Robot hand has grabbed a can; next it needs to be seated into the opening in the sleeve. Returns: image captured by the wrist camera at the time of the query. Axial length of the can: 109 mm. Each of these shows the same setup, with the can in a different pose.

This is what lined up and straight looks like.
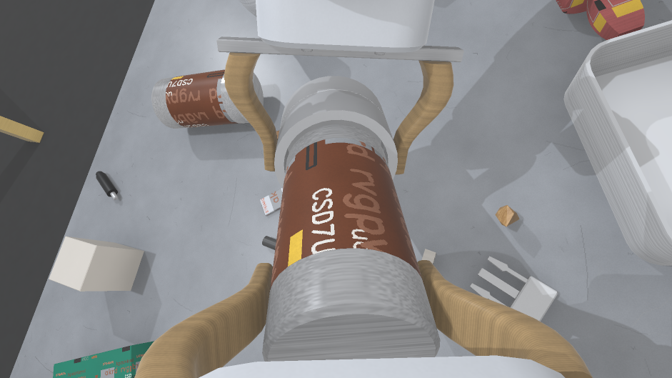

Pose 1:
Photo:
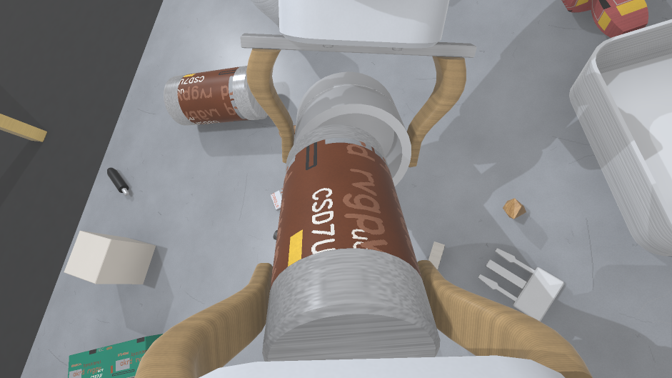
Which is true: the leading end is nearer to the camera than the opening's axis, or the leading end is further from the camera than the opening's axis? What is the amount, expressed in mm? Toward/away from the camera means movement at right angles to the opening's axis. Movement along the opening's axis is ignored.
1.7 mm nearer
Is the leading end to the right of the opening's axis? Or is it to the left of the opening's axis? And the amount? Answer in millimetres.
9.7 mm left
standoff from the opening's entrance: 8.5 mm

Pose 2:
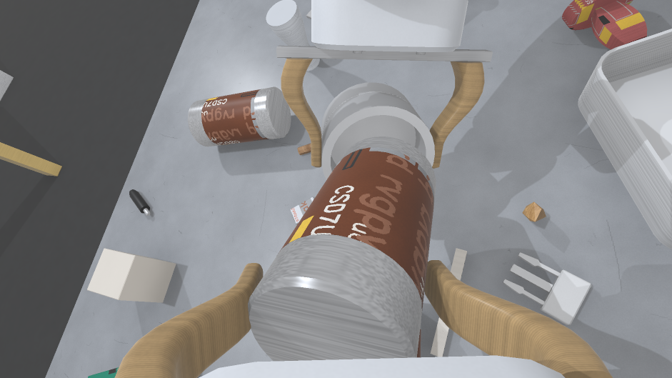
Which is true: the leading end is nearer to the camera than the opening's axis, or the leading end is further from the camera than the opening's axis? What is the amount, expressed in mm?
2.8 mm further
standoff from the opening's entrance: 20.4 mm

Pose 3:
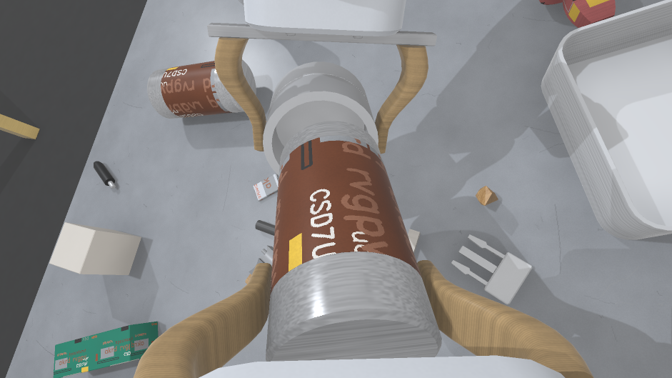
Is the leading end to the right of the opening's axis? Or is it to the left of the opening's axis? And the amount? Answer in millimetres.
5.1 mm right
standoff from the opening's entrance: 19.5 mm

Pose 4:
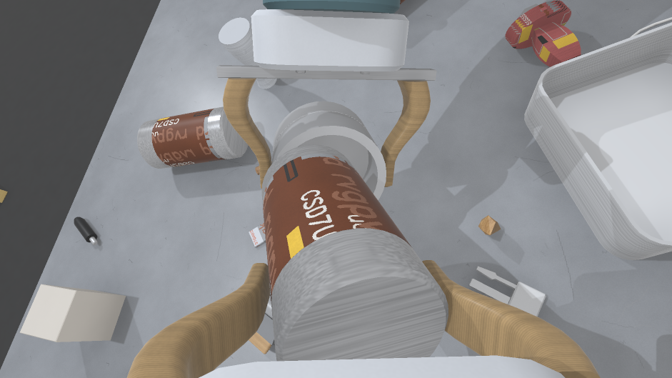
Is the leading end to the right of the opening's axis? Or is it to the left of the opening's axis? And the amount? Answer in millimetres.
12.3 mm left
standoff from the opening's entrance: 4.8 mm

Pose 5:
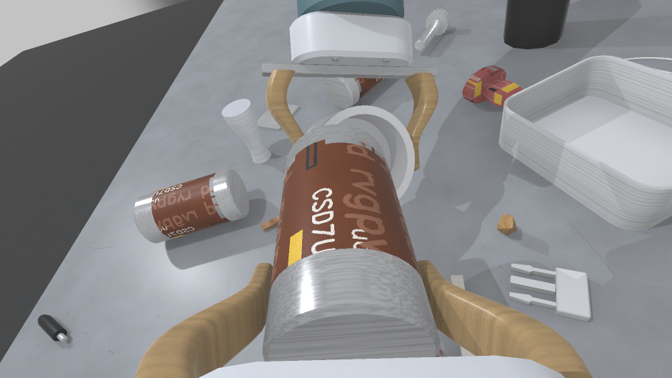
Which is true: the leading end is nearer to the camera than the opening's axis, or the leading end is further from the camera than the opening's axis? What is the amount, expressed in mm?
24.6 mm nearer
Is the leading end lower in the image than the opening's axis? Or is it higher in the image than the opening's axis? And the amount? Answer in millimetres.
5.4 mm lower
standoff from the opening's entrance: 17.7 mm

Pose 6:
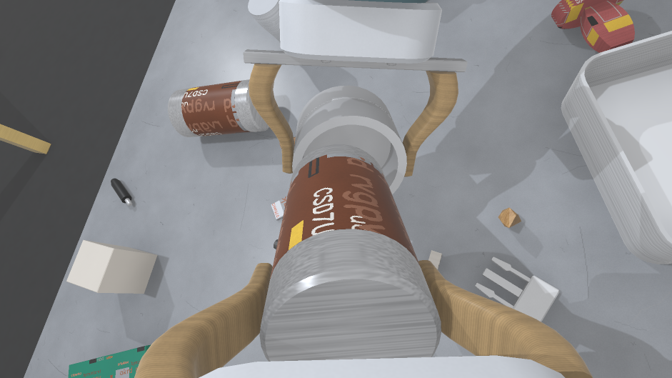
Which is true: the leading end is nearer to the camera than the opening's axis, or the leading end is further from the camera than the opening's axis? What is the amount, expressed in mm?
5.2 mm further
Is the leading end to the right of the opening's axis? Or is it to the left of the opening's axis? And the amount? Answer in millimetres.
8.4 mm left
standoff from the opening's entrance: 11.6 mm
